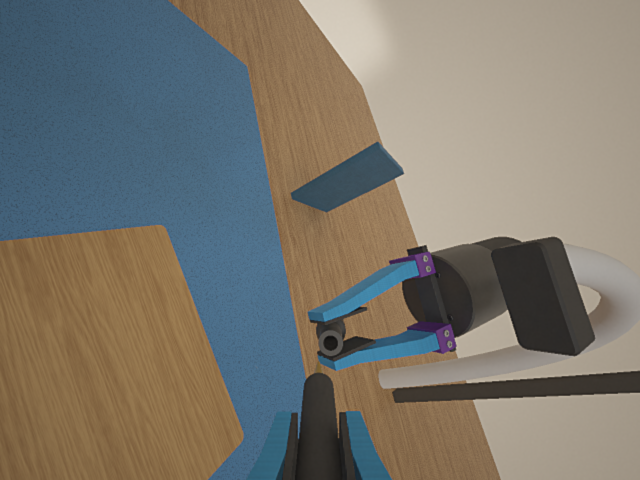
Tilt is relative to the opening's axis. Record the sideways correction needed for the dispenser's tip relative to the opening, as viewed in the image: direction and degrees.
Right, 3.6°

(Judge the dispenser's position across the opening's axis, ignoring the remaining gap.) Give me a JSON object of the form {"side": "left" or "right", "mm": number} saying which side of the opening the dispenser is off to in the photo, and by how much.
{"side": "left", "mm": 6.1}

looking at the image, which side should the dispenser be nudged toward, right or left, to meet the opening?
right

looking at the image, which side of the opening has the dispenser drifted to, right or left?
left

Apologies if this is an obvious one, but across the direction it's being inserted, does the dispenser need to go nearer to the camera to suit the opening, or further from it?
nearer

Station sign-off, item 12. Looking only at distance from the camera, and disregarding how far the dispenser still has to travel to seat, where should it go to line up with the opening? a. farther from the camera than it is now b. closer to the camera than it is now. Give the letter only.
b

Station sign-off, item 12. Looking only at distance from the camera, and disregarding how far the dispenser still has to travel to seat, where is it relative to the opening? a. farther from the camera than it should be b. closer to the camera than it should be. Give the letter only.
a

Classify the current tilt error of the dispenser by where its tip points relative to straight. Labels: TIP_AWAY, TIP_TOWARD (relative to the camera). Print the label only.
TIP_TOWARD
